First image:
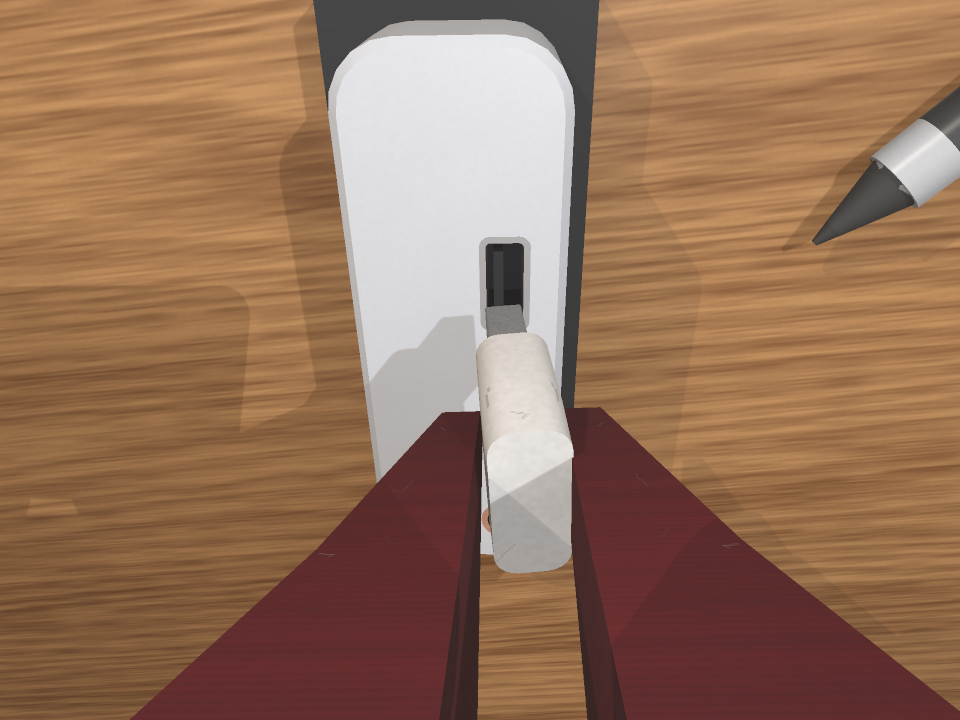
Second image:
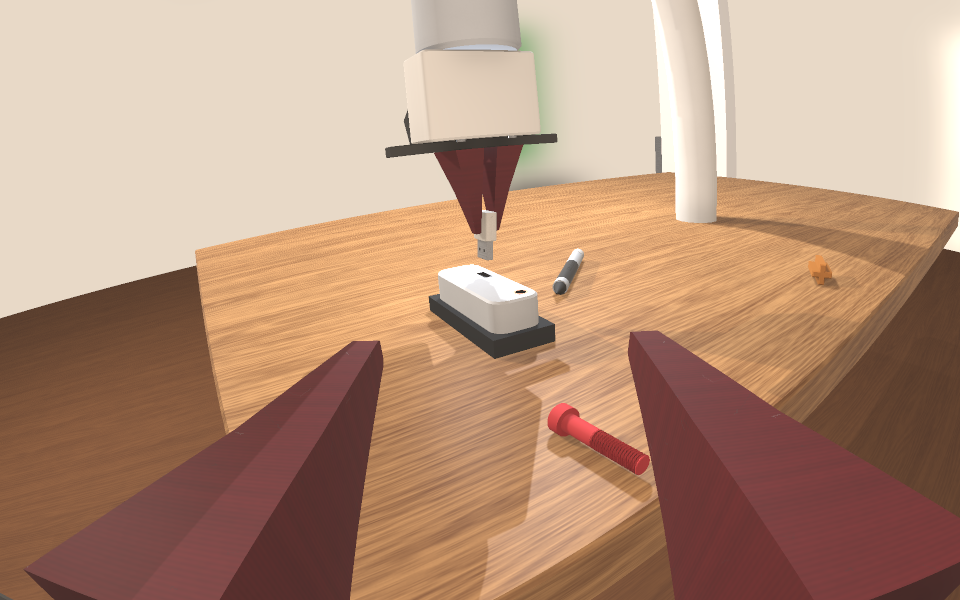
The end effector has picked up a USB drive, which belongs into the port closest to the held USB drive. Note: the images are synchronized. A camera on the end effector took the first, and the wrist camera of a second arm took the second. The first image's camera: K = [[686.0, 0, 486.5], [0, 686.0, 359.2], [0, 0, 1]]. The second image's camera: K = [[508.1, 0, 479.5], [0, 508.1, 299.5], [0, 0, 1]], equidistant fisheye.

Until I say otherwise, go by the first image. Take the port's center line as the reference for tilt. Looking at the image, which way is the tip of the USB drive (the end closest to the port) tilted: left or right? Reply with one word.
left
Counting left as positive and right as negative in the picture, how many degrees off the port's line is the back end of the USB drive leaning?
-5°
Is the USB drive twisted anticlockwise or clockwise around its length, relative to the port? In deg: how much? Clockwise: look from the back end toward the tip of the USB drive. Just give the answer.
anticlockwise, 2 degrees
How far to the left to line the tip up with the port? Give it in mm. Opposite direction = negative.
0.0
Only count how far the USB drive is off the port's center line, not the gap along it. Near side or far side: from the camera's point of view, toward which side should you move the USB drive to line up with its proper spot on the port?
Near side
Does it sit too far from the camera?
Yes.
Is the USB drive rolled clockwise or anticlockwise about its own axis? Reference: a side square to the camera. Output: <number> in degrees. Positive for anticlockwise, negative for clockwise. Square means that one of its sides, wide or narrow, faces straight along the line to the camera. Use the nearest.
-6
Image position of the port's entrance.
[504, 285]
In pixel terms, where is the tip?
[504, 346]
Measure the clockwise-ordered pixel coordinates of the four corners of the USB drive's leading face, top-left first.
[484, 306], [520, 303], [523, 383], [489, 386]
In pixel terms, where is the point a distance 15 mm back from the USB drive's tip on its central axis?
[516, 414]
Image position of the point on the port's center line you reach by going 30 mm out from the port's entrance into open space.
[504, 412]
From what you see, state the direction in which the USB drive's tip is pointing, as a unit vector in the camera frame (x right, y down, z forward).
[-0.06, -0.52, 0.85]
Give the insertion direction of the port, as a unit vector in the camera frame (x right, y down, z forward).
[0.02, -0.53, 0.85]
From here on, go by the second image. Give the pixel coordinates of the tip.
[485, 258]
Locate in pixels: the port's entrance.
[484, 274]
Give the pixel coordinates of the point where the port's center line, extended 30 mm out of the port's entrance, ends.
[480, 228]
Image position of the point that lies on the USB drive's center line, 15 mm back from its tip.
[485, 234]
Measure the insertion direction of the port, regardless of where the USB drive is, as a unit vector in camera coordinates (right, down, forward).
[0.08, 0.95, 0.32]
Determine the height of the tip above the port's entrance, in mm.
11.3 mm
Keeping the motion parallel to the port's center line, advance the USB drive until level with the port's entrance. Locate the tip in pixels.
[486, 275]
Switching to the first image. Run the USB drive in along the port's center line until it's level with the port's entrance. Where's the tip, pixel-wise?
[504, 306]
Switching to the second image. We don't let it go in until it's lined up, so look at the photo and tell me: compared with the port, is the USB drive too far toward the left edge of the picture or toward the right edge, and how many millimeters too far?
Toward the right edge, 1.4 mm
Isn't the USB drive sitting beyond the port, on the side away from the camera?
No
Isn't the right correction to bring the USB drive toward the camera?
No
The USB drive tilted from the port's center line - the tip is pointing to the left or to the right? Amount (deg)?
left, 4 degrees
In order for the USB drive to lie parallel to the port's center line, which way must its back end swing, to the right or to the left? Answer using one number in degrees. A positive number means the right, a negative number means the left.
-4
